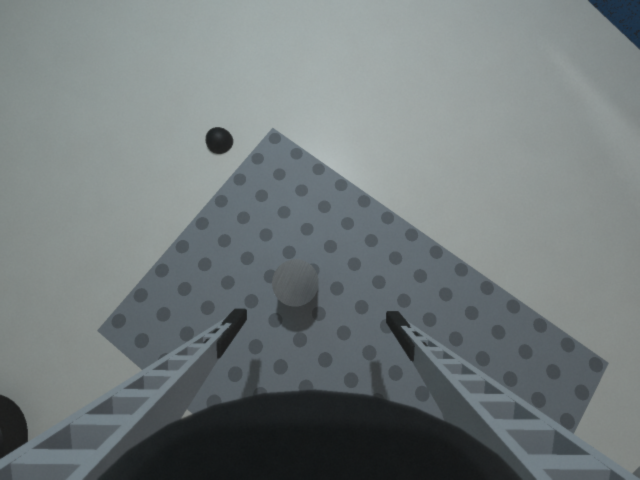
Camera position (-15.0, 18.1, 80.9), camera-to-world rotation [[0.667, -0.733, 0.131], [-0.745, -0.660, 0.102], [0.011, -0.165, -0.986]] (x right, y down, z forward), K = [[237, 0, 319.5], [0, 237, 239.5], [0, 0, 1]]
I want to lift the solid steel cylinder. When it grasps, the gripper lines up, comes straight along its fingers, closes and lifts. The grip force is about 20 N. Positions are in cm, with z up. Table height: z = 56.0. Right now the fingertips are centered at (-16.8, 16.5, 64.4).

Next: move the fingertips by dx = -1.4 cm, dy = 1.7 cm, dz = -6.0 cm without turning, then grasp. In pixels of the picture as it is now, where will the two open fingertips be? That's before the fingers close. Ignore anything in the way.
(242, 304) and (343, 306)

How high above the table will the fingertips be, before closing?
2.4 cm

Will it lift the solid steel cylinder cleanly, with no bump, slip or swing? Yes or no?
No
